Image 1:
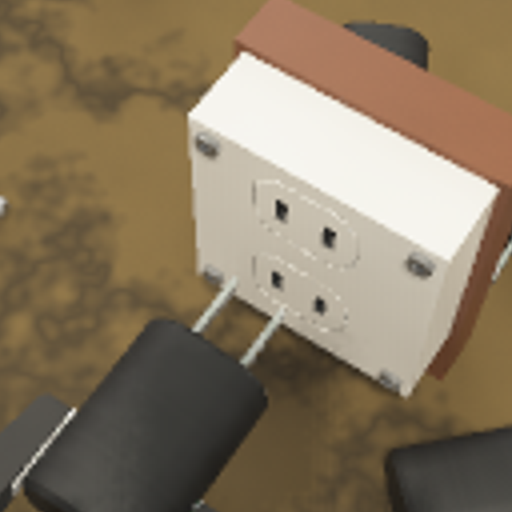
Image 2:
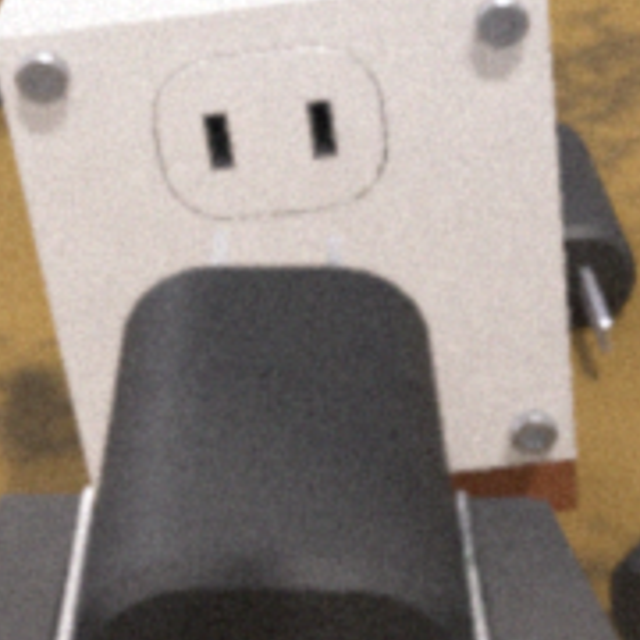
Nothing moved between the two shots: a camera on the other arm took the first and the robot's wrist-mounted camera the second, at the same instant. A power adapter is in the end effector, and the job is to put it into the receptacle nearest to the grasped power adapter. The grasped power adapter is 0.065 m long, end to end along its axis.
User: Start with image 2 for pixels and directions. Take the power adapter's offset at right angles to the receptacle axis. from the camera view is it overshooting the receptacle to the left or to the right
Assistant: to the right
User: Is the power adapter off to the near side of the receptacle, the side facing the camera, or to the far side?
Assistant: far
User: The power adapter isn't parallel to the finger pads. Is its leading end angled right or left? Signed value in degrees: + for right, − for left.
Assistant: 0
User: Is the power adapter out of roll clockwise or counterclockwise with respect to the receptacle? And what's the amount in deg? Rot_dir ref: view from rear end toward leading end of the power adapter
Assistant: clockwise, 8 degrees
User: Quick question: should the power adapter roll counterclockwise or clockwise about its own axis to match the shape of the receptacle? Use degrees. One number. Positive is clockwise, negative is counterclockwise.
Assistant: -8
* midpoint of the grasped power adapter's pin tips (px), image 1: (258, 298)
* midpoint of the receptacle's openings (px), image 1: (304, 225)
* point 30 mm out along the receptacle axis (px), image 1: (229, 323)
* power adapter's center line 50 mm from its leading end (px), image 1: (124, 475)
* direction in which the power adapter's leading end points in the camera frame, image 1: [0.55, -0.73, 0.40]
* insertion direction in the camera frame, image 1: [0.55, -0.73, 0.40]
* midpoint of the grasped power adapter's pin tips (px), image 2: (277, 256)
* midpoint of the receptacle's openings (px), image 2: (270, 135)
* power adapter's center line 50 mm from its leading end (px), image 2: (274, 552)
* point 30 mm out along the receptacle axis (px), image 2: (267, 261)
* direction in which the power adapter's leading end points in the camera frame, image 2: [0.00, -0.45, 0.89]
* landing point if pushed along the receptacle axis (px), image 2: (278, 179)
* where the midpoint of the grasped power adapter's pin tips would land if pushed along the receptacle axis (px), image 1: (303, 239)
